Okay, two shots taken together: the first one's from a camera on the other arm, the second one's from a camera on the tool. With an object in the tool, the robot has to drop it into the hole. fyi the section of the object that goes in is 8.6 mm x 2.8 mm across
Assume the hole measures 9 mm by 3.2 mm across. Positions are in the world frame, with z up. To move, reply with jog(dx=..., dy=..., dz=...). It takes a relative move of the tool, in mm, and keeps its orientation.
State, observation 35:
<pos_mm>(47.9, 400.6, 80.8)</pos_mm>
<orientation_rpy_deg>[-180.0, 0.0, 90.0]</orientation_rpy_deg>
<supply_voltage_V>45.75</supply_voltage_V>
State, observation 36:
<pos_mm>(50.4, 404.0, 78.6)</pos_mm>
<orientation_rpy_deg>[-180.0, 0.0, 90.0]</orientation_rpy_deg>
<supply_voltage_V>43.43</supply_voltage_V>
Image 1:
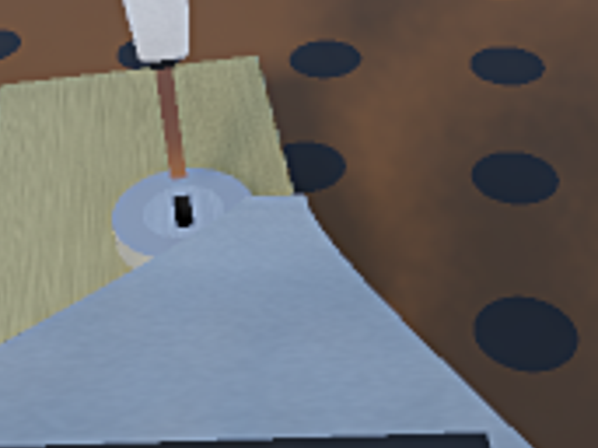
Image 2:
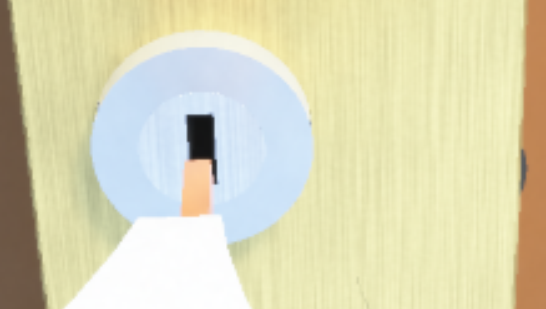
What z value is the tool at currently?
78.6

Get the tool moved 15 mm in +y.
jog(dx=0.0, dy=15.0, dz=0.0)
